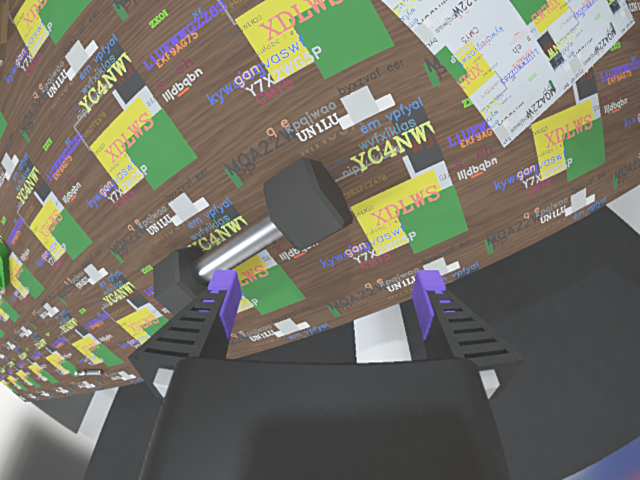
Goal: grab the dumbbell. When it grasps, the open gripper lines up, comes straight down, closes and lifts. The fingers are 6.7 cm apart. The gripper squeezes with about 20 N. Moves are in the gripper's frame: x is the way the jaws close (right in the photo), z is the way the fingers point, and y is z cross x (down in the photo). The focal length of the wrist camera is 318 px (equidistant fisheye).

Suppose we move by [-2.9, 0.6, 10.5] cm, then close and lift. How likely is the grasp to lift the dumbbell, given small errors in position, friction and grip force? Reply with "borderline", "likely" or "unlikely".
unlikely
